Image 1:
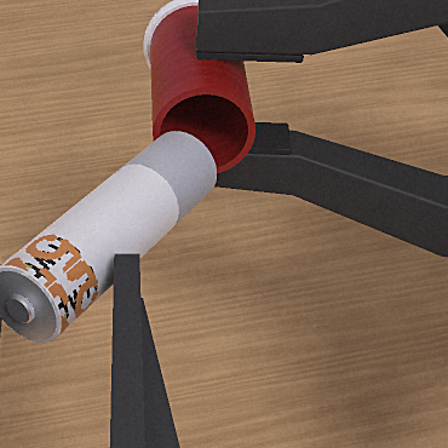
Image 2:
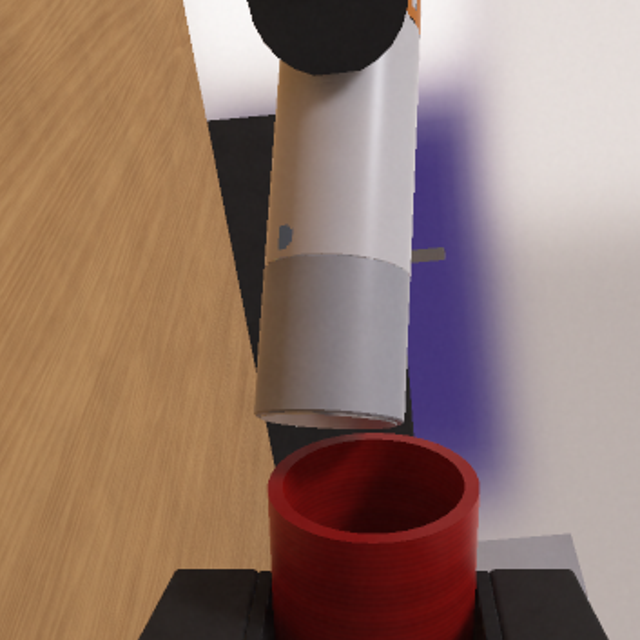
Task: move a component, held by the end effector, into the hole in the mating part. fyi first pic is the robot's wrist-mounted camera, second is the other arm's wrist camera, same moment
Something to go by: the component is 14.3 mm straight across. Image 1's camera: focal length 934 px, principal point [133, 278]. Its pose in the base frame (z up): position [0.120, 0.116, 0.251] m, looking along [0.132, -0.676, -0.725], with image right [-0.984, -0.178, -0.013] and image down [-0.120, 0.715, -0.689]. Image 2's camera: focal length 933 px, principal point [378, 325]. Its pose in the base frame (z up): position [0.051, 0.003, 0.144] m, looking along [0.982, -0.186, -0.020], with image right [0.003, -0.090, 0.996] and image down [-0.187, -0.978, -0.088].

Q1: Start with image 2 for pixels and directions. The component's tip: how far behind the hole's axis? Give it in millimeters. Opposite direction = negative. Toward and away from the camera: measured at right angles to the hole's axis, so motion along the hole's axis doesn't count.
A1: 4
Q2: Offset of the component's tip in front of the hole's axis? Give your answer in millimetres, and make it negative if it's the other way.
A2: -4
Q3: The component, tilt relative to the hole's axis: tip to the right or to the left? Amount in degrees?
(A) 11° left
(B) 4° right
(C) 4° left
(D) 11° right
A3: C
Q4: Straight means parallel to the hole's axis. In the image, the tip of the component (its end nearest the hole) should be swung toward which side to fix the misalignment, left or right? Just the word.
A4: right
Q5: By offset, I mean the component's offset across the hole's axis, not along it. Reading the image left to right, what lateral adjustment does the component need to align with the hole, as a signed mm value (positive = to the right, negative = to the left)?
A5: +4 mm
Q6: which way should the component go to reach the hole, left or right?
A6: right
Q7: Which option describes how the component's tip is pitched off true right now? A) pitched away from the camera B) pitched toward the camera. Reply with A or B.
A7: B
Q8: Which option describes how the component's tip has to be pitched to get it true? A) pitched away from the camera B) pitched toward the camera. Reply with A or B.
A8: A
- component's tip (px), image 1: [184, 164]
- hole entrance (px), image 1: [204, 133]
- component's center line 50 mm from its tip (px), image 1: [23, 306]
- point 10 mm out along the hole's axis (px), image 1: [207, 163]
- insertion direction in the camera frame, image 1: [0.00, -0.66, 0.75]
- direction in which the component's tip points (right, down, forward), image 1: [0.54, -0.52, 0.66]
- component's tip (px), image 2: [328, 422]
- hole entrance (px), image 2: [373, 482]
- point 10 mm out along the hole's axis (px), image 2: [373, 383]
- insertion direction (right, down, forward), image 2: [0.00, 0.93, 0.36]
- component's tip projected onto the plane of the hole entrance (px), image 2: [329, 462]
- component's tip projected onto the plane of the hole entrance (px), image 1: [184, 152]
